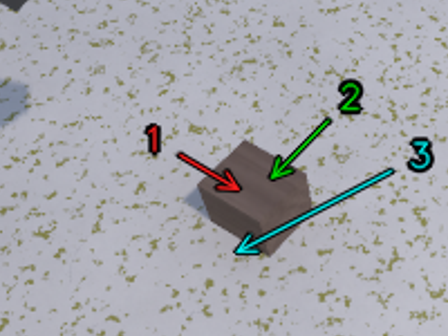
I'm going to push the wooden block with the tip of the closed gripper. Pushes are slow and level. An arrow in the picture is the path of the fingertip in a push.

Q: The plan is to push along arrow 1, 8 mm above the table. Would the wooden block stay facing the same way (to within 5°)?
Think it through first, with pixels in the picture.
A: The push goes from (179, 155) to (237, 188).
In the picture, it goes mostly right.
The center of mass is at (257, 198).
The push's line passes through the center of mass.
Pushing right, through the center of mass, slides it with almost no turn.
Answer: Yes.
